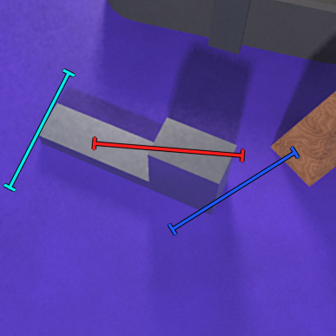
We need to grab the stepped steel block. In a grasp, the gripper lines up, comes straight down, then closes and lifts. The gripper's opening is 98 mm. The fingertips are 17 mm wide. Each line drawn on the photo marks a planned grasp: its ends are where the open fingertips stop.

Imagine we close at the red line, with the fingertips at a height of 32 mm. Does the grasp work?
Yes.
